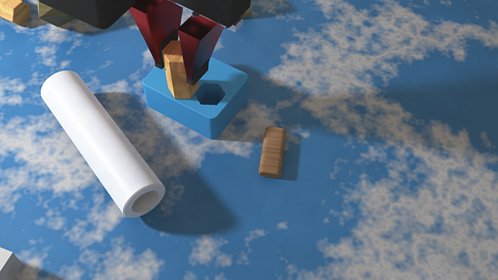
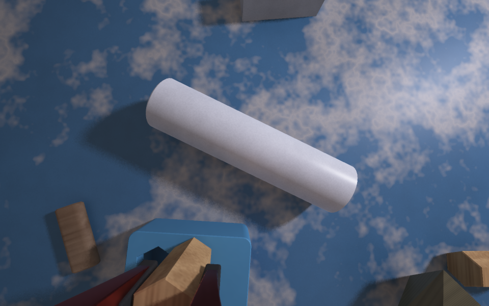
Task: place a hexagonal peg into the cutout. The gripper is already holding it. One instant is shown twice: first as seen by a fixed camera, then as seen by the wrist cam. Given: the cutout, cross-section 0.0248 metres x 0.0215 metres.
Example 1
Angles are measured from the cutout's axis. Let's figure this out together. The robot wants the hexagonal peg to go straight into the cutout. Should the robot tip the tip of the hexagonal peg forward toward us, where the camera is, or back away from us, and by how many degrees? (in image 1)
Forward toward us, 3 degrees.
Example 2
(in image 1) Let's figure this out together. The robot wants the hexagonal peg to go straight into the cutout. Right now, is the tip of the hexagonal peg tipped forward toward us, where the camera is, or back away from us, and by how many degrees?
Back away from us, 3 degrees.
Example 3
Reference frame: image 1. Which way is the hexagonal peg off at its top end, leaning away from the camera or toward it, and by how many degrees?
Toward the camera, 3°
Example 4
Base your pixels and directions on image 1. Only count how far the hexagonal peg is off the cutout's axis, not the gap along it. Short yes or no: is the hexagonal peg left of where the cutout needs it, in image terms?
Yes
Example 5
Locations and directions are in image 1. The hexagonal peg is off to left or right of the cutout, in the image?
Left
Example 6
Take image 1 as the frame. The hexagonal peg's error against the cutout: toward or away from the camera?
Away
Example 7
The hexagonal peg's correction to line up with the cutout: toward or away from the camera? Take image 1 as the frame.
Toward
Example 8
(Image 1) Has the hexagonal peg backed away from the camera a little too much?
Yes
